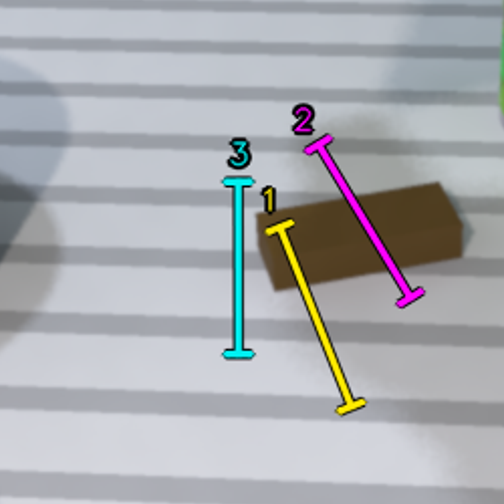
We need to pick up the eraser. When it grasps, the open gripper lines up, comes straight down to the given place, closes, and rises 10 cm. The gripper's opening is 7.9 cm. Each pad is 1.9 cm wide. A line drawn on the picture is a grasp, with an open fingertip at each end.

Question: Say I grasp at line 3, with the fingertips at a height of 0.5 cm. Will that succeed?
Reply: No.
